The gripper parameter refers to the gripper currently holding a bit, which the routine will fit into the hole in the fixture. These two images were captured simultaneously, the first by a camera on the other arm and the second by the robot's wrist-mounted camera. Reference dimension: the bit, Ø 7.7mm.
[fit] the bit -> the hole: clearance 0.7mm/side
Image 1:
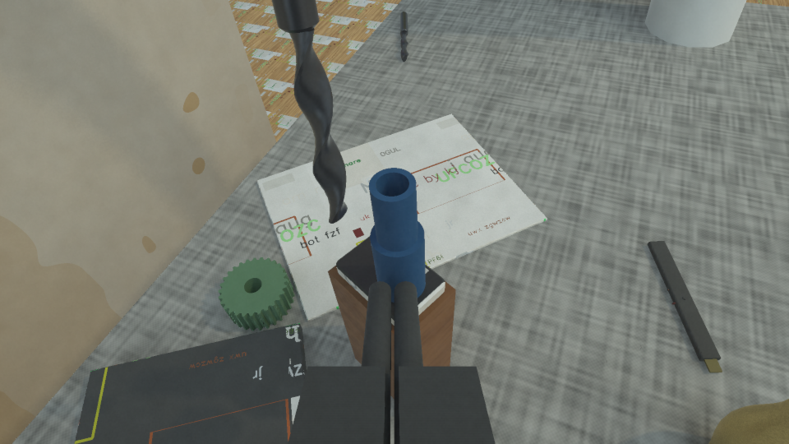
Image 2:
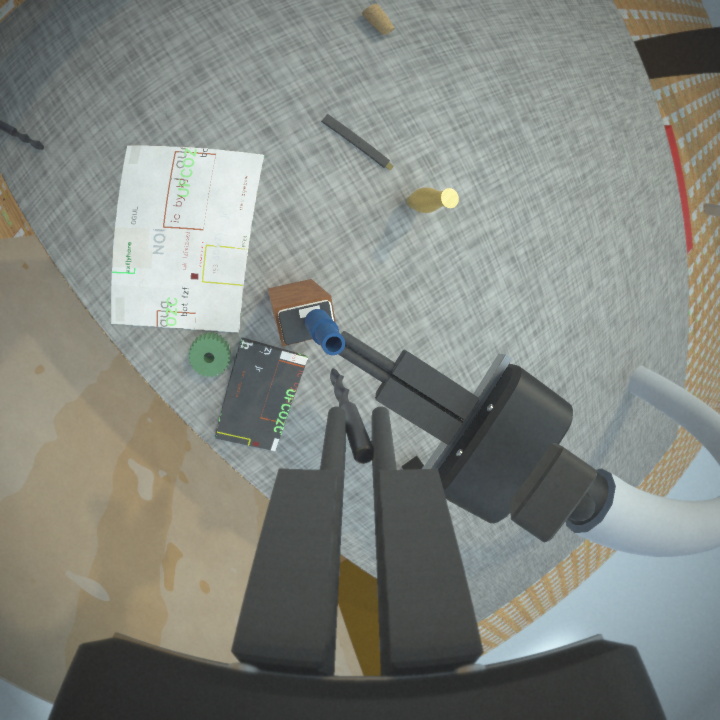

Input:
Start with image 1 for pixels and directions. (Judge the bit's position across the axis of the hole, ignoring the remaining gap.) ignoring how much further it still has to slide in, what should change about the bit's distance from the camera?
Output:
make it farther

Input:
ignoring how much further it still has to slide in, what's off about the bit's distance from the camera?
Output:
it's too close

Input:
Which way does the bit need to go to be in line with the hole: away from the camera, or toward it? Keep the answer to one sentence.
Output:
It needs to go away from the camera.

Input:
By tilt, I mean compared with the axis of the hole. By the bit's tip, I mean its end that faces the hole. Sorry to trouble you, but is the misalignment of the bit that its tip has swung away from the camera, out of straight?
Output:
No

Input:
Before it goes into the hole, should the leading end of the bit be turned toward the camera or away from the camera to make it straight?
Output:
away

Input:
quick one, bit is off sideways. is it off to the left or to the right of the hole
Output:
to the left
